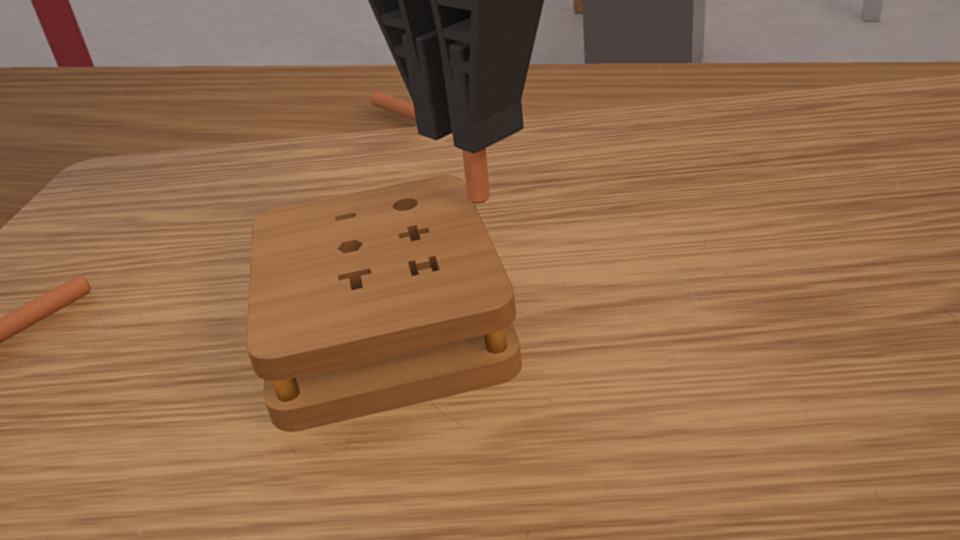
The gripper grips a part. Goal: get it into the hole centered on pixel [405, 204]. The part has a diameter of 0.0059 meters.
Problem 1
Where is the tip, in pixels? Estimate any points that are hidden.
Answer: (478, 199)
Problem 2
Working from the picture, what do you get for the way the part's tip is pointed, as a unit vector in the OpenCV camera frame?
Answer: [0.08, 0.85, 0.52]
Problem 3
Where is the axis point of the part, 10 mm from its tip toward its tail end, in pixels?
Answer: (475, 164)
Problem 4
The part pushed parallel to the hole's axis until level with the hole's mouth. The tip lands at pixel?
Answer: (479, 203)
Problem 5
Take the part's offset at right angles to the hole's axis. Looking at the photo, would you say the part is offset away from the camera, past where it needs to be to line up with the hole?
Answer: No
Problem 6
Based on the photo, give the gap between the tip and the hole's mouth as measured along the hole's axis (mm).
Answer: 1.3 mm
